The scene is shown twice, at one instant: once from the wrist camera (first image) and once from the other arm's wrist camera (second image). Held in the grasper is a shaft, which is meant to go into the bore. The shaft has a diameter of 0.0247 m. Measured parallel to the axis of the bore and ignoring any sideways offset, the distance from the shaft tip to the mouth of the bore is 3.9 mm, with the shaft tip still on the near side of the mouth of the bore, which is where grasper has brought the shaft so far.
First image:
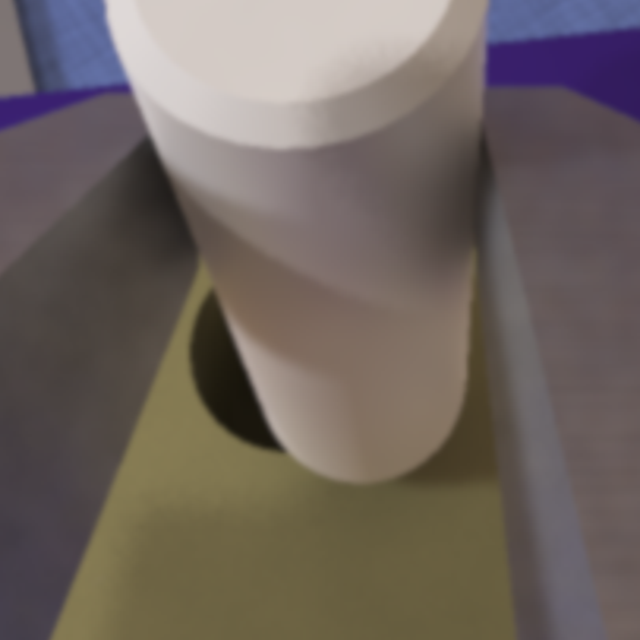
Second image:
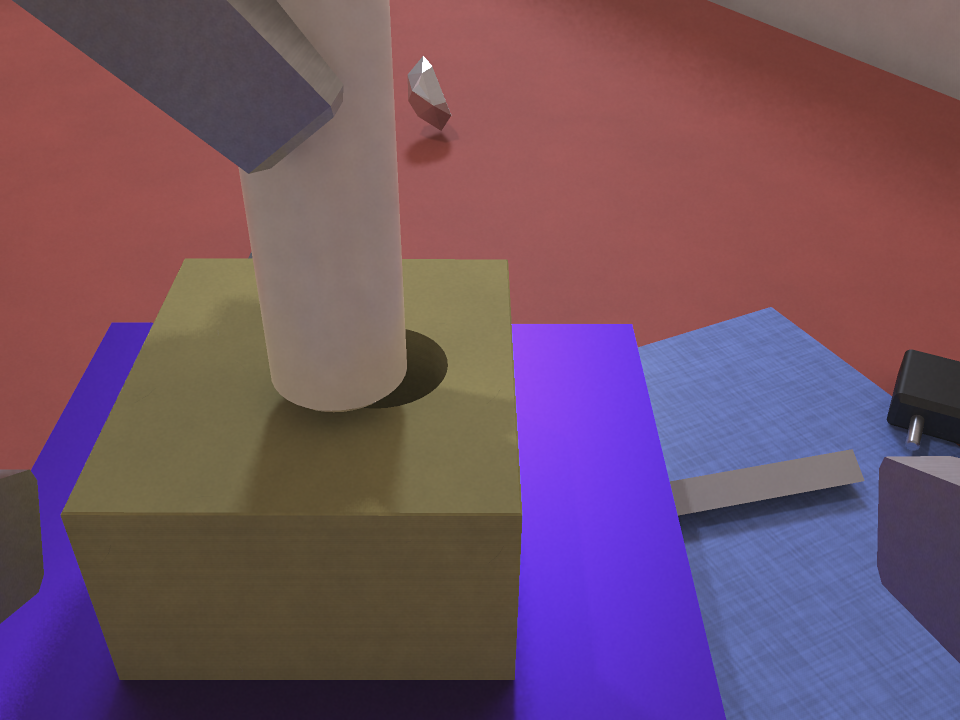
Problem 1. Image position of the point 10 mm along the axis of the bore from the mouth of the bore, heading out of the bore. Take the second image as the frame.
(377, 322)
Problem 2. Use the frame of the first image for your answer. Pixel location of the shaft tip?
(363, 378)
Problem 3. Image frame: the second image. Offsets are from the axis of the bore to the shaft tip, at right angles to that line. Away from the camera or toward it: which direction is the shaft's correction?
Away from the camera.
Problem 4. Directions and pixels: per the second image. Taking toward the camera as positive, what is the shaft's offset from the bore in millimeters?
7.5 mm
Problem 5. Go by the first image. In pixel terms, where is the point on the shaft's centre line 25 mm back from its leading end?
(352, 311)
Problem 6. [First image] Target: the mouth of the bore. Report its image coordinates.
(292, 343)
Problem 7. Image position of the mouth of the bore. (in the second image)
(380, 365)
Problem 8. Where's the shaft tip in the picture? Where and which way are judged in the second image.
(340, 376)
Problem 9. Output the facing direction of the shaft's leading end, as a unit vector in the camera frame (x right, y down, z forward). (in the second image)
[-0.01, 0.81, 0.59]
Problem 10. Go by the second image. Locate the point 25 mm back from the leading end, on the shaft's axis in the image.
(328, 258)
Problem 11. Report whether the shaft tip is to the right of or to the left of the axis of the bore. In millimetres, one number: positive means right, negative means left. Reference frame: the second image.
-7.6
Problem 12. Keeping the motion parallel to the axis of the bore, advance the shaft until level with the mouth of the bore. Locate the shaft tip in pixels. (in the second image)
(341, 392)
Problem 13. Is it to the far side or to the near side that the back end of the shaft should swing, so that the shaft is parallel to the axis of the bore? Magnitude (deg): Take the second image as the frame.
0°
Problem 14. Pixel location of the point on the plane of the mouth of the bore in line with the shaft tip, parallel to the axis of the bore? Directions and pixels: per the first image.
(365, 387)
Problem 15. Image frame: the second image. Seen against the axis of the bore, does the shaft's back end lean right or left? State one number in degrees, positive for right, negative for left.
0
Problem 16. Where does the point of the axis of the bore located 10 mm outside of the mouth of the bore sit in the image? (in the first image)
(285, 318)
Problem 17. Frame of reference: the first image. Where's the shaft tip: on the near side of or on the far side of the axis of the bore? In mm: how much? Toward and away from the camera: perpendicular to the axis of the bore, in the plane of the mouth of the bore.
7.6 mm to the near side
